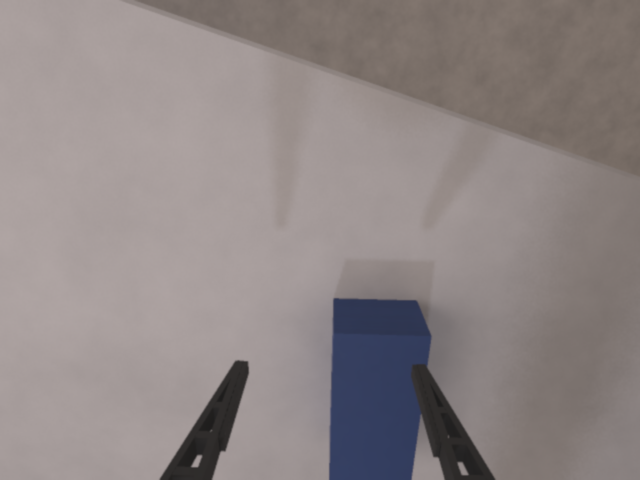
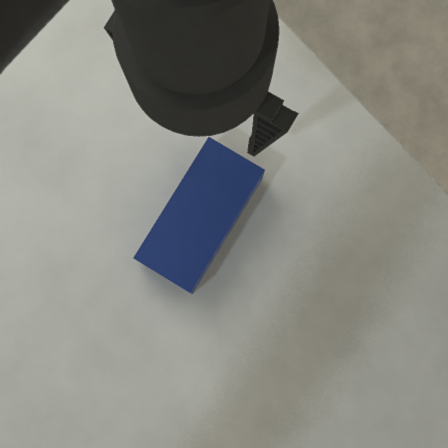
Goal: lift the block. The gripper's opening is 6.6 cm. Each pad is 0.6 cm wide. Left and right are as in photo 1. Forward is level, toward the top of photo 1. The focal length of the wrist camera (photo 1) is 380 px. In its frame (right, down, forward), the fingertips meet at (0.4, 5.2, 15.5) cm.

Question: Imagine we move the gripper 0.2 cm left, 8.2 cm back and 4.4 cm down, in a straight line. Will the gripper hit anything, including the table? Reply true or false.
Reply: true

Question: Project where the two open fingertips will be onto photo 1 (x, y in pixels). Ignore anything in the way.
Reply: (270, 428) and (381, 431)

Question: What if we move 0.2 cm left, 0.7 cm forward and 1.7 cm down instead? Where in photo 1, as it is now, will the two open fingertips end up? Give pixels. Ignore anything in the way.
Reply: (251, 327) and (400, 330)

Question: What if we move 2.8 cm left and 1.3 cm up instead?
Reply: (167, 387) and (341, 391)

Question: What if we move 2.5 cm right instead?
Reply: (310, 367) and (474, 371)

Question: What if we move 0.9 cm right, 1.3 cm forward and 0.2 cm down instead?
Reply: (270, 337) and (436, 340)

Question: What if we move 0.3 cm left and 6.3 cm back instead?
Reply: (250, 474) and (392, 478)

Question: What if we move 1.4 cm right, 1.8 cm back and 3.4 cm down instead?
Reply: (292, 351) and (422, 353)

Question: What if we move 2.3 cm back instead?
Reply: (252, 409) and (406, 413)

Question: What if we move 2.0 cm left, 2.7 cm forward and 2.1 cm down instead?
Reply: (209, 282) and (360, 284)
